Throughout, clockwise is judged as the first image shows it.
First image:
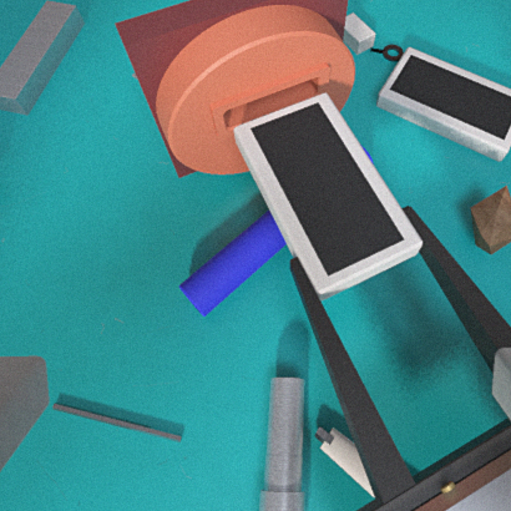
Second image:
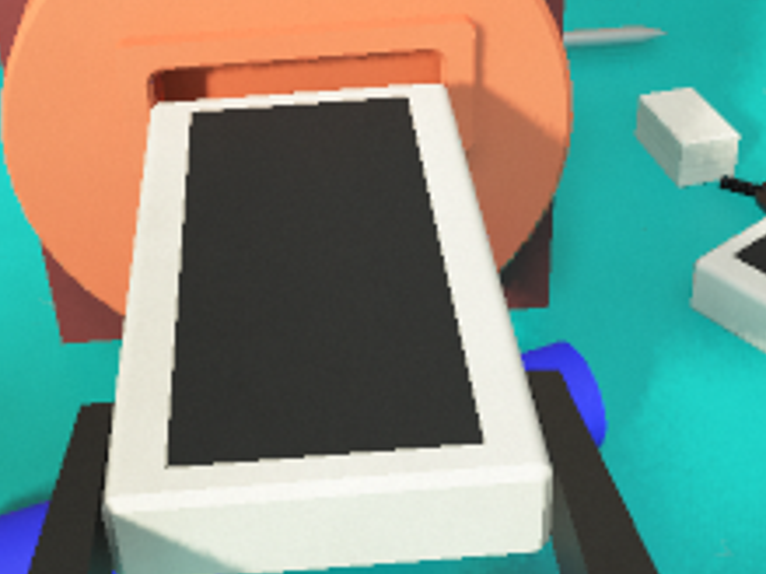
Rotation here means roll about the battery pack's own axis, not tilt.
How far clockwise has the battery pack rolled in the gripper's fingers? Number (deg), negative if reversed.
0
